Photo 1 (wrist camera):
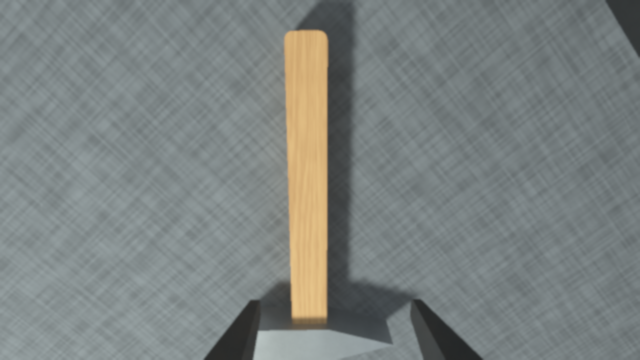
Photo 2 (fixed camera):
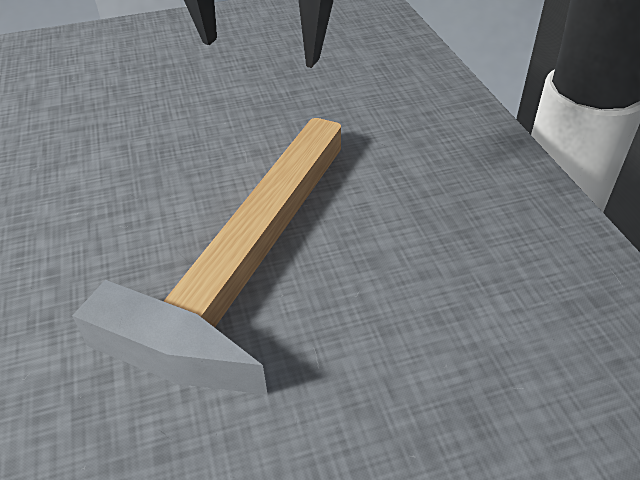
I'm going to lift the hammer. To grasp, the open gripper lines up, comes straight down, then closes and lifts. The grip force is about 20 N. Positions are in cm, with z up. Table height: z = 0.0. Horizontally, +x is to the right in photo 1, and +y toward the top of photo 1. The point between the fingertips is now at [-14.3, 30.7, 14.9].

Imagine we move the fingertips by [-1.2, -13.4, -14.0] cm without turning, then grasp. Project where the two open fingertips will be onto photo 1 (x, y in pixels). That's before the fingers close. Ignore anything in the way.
[275, 340] and [347, 339]

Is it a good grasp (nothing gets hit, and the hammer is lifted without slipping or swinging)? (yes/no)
no

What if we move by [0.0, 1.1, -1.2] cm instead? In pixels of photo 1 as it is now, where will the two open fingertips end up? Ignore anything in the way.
[262, 269] and [405, 269]

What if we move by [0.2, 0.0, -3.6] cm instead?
[273, 263] and [396, 263]

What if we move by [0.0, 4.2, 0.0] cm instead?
[255, 216] and [417, 216]
